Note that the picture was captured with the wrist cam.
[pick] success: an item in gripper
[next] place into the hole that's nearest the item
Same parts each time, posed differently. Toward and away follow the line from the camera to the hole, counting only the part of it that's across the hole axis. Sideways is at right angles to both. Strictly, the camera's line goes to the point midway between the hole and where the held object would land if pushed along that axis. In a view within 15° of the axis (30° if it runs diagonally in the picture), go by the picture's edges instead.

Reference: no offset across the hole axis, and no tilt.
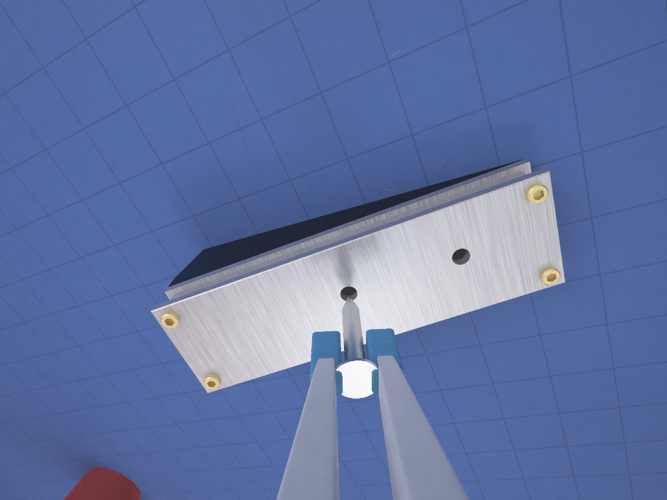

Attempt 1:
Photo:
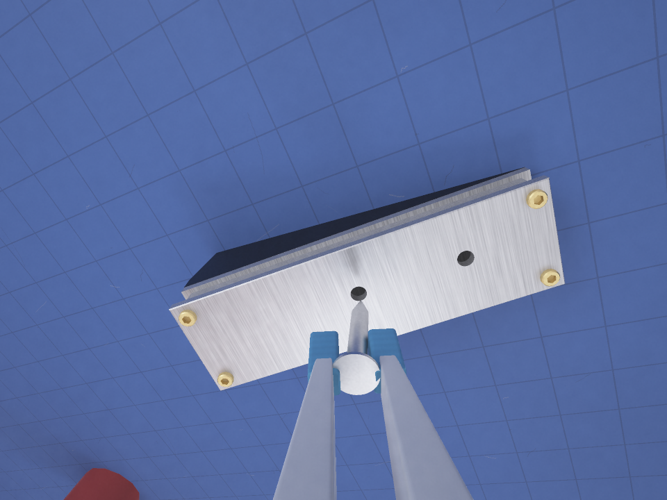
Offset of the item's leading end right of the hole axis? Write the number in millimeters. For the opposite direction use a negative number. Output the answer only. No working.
0.4

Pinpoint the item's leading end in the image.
(360, 301)

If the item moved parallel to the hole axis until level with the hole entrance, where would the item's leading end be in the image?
(359, 290)

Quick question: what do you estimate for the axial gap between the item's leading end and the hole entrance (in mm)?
7.9 mm

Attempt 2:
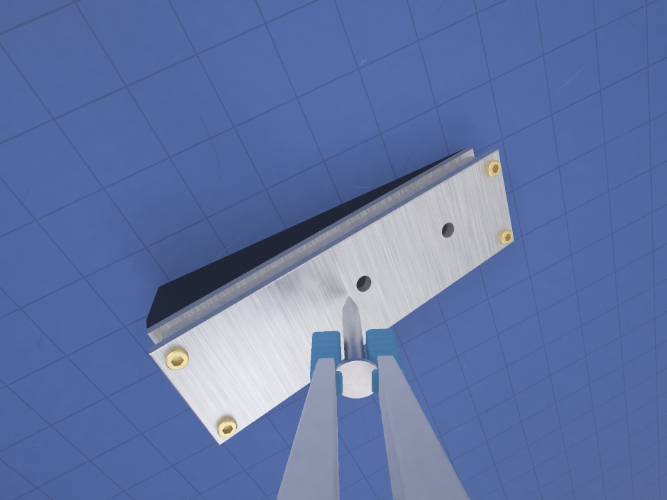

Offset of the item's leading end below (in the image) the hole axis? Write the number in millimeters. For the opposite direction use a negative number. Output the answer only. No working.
6.9

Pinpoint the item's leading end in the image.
(349, 297)

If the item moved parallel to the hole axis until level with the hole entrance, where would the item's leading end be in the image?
(347, 295)

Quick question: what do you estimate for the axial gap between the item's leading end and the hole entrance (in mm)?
1.5 mm

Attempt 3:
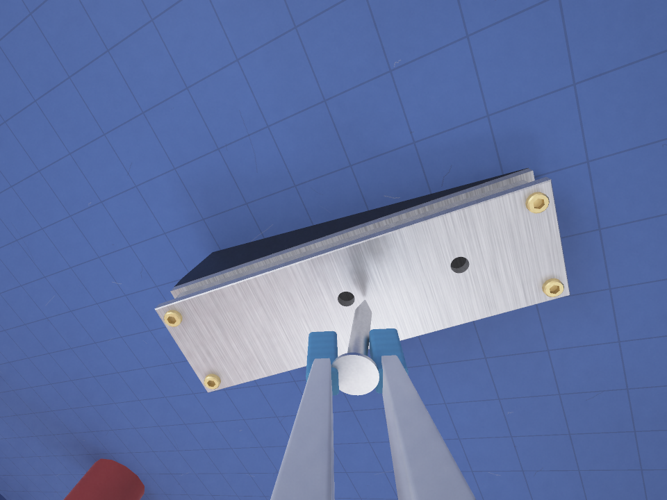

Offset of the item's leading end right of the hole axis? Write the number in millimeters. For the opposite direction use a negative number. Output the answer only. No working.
6.6

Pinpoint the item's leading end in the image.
(364, 300)

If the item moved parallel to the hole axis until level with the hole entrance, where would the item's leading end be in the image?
(364, 298)

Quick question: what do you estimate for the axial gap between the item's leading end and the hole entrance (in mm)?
1.5 mm

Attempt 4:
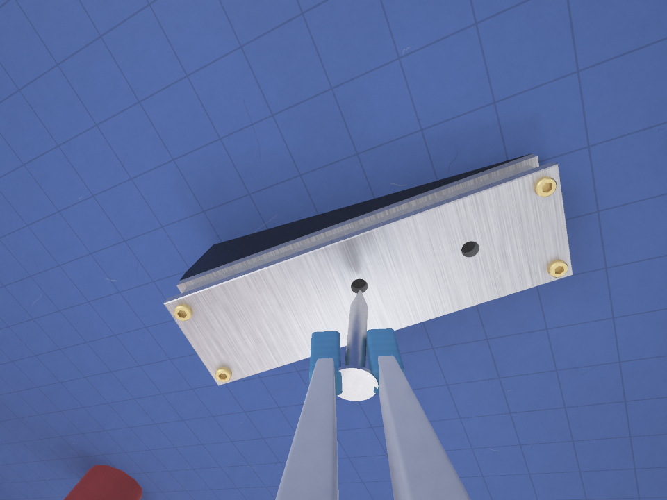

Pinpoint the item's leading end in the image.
(360, 291)

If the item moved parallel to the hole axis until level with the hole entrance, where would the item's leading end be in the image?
(359, 283)

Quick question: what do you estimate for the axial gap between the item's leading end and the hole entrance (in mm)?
5.2 mm

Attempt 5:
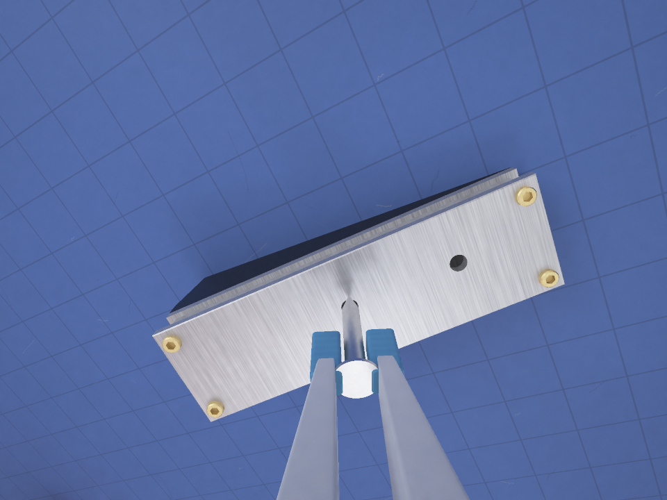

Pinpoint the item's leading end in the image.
(349, 297)

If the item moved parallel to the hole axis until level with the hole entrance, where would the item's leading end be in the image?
(349, 296)

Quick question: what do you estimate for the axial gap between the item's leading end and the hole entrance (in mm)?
0.5 mm

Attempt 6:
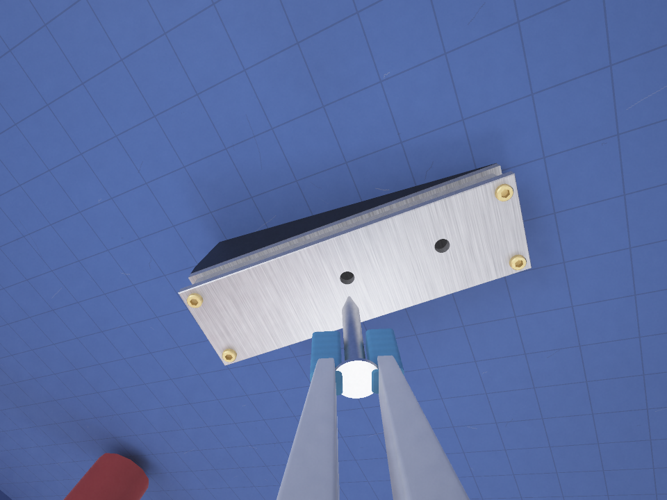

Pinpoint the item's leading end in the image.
(349, 297)

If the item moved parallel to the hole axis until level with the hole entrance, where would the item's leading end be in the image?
(346, 264)

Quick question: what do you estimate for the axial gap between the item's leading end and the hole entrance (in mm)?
25.2 mm

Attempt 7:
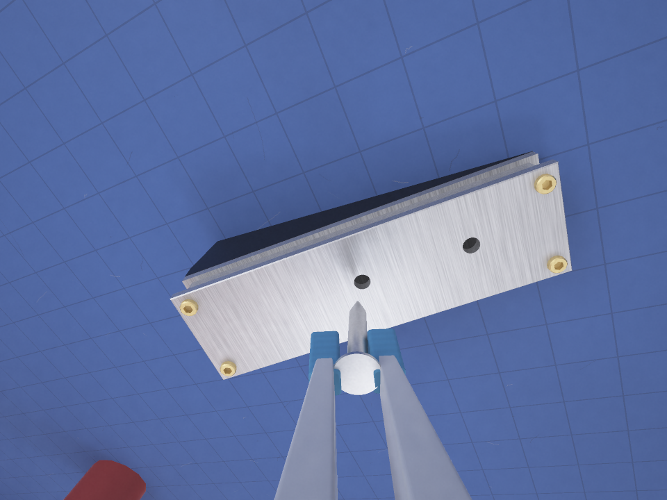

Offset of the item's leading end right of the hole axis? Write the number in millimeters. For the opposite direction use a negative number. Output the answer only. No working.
-2.6

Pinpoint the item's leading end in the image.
(357, 301)

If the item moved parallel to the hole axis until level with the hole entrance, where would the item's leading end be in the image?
(356, 290)

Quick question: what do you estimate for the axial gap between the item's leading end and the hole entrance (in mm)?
7.7 mm
